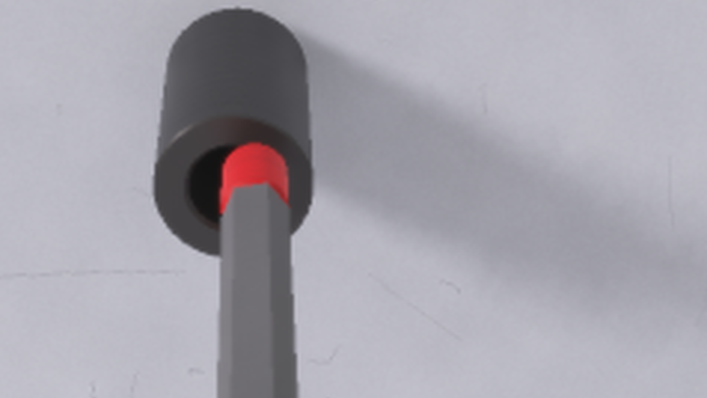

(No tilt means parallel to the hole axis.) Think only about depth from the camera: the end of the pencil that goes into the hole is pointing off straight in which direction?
Away from the camera
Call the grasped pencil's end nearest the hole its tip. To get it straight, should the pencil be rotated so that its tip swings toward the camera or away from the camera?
Toward the camera
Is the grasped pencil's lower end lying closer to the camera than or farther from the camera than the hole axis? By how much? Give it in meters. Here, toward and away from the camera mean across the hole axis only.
closer, 0.0043 m
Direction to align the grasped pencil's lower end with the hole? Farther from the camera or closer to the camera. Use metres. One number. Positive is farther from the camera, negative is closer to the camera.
+0.0043
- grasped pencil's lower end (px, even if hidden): (254, 171)
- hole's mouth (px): (233, 189)
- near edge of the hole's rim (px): (233, 148)
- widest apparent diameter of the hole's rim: 90 px
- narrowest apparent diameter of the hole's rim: 80 px
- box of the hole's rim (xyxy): [188, 148, 278, 229]
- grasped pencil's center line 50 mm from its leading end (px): (256, 338)
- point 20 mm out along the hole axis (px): (231, 256)
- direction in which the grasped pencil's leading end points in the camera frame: [0.00, -0.50, 0.87]
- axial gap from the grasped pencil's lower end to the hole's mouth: 0.0030 m
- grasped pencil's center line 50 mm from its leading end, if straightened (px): (253, 360)
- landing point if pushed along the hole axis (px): (254, 162)
